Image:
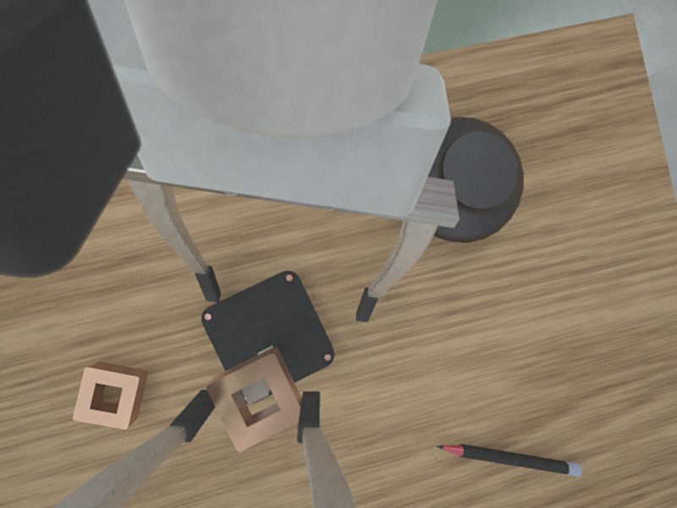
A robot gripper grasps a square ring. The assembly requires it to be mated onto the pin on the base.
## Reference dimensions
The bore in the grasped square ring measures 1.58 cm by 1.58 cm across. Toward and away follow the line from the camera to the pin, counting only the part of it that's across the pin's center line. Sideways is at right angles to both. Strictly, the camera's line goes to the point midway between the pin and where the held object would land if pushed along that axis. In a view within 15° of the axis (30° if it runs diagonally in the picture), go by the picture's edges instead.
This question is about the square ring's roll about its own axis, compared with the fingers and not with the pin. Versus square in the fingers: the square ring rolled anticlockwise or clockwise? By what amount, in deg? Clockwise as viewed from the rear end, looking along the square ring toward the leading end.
27° anticlockwise
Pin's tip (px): (253, 390)
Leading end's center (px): (260, 391)
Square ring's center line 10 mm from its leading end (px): (256, 400)
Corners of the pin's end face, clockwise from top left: (239, 386), (258, 376), (268, 395), (248, 405)
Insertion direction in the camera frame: [-0.08, 0.01, 1.00]
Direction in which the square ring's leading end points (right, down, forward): [-0.08, 0.01, 1.00]
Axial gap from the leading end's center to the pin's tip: 0.2 mm
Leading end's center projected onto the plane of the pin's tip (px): (260, 391)
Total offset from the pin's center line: 3.0 mm
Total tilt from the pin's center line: 0°
